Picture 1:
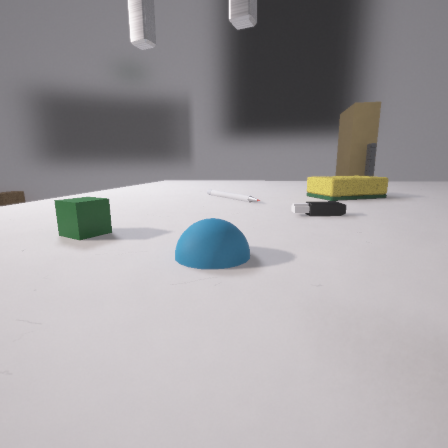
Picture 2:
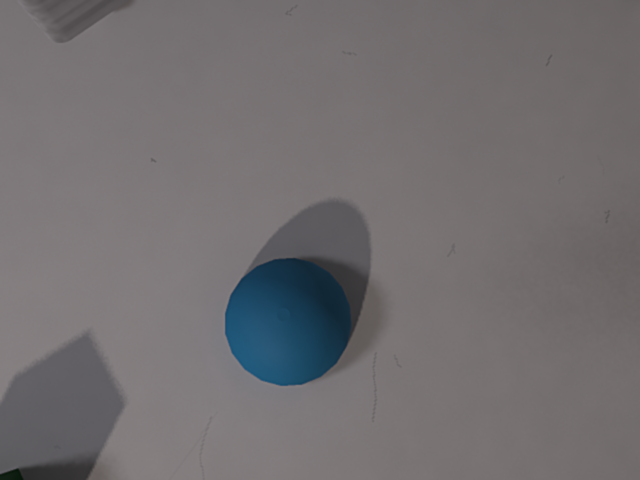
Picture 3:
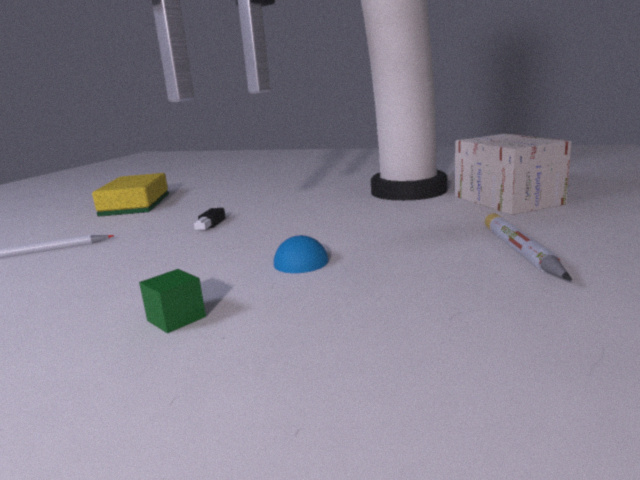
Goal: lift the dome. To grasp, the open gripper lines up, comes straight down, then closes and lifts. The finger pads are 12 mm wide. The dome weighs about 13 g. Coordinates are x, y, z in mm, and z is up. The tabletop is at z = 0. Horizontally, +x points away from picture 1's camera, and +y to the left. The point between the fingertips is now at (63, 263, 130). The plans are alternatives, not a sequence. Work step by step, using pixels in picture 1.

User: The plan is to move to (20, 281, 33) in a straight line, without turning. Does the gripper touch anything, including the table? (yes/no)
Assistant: Path of the gripper's tip: (189, 36) to (153, 199)
Height above the table: 130 mm to 33 mm
Nothing is in the way.
Answer: no

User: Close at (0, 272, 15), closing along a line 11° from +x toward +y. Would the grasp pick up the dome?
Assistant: Open fingertips: (164, 228) and (163, 261)
Their height above the table: 15 mm
Way in: clear.
Between the pads: nothing. They close 5 mm to the side of it.
Answer: No
